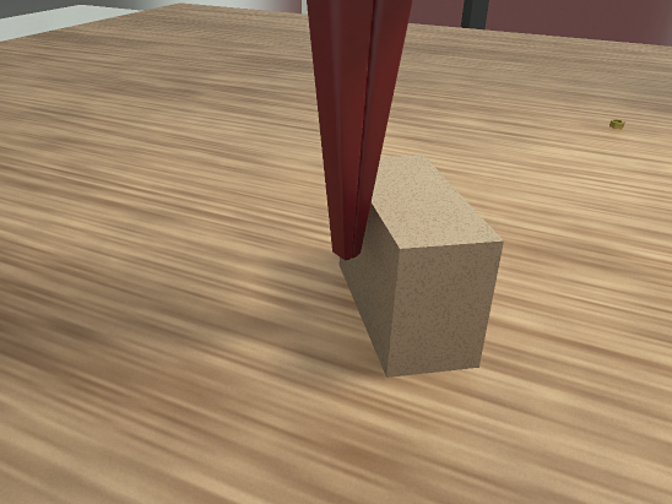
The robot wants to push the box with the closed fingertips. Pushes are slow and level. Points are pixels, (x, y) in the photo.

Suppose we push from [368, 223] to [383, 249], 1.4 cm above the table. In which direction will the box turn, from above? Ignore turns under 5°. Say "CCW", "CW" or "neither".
neither
